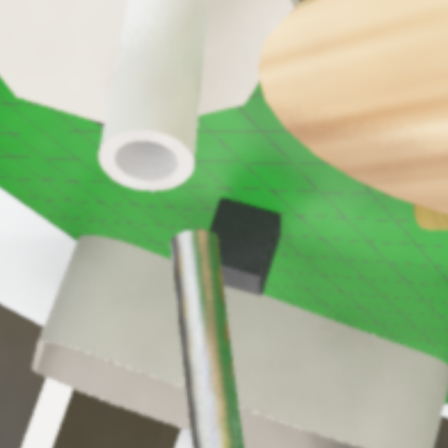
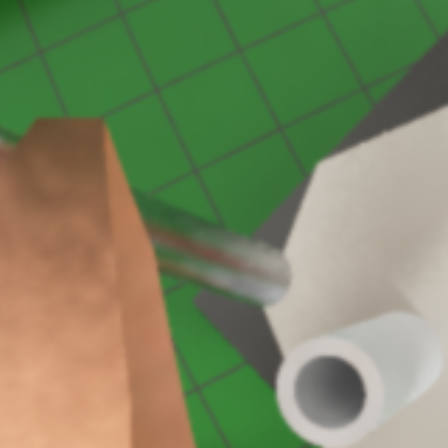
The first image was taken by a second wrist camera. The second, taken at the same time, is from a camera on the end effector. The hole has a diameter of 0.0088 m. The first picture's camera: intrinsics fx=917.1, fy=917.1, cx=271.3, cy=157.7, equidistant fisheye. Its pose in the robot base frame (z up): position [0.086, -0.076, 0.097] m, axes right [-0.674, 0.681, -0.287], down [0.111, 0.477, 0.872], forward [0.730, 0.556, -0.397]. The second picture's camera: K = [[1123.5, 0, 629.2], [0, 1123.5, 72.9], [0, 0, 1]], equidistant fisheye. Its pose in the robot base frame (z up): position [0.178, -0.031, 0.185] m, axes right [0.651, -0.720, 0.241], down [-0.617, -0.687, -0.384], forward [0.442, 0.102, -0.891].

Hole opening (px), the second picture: [329, 392]
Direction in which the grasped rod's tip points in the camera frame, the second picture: [0.18, 0.33, 0.93]
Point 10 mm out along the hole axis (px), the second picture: [303, 405]
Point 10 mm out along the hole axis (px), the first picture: [138, 221]
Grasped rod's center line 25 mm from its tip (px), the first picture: [213, 408]

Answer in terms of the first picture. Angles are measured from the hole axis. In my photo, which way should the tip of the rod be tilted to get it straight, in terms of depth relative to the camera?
Away from the camera

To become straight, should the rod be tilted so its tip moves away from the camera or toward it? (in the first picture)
It should be tilted so its tip moves away from the camera.

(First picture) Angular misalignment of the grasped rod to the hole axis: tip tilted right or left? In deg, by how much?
Left, 11°

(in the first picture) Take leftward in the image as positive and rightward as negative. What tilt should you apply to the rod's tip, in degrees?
-11°
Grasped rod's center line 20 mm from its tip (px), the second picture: [169, 241]
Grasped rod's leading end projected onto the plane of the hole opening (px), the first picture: [195, 220]
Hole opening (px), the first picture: [146, 161]
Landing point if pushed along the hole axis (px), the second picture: [274, 276]
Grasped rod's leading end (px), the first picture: [193, 239]
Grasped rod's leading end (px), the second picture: [265, 277]

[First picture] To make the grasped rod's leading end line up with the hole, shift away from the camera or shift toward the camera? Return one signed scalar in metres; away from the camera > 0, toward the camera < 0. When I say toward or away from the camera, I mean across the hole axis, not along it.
-0.0126

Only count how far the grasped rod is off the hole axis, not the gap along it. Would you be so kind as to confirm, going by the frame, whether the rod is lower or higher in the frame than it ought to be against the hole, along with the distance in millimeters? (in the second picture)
Higher, 14.7 mm
